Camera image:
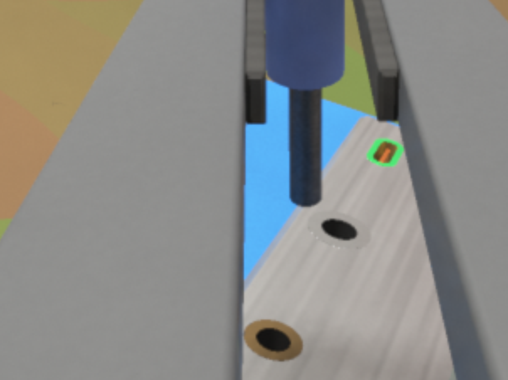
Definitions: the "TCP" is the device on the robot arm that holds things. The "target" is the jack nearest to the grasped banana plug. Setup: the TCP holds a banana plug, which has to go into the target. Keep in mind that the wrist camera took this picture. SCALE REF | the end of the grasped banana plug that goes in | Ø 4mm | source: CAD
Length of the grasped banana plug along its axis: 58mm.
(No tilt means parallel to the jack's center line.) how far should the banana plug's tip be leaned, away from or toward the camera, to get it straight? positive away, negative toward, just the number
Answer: -7°
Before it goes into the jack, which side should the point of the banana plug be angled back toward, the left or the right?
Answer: It should be angled back toward the left.
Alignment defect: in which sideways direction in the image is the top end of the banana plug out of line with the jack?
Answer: Left
